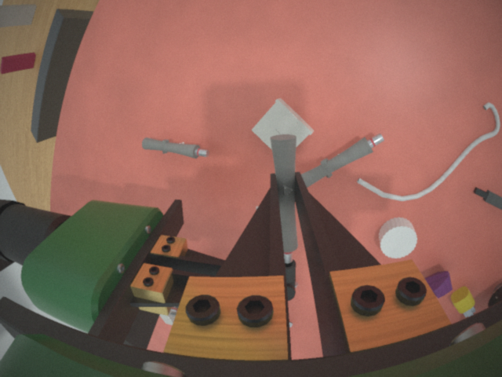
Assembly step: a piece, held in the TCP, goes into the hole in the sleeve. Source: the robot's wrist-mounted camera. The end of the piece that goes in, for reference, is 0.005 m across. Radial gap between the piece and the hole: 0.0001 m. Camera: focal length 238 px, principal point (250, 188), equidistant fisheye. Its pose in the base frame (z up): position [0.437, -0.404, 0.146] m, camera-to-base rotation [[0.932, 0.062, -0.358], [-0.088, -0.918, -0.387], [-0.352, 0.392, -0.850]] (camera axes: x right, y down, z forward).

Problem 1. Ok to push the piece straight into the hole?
Yes. It's lined up and straight, so push it straight in.
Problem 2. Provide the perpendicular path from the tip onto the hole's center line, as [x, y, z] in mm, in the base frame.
[0.0, 0.0, 0.0]
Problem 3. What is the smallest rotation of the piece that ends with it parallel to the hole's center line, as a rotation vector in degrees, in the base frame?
[0, 0, 0]
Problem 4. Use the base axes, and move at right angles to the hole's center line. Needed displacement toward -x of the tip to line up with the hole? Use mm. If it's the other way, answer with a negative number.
0.0
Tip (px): (287, 260)
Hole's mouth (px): (287, 263)
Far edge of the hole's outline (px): (287, 259)
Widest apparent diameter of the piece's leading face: 10 px
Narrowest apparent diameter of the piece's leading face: 7 px
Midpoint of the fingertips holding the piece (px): (284, 182)
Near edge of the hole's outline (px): (287, 267)
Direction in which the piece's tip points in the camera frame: [0.09, 0.91, 0.40]
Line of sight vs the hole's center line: 48 degrees
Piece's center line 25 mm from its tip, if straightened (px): (286, 215)
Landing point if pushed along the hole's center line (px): (287, 263)
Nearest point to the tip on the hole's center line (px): (287, 260)
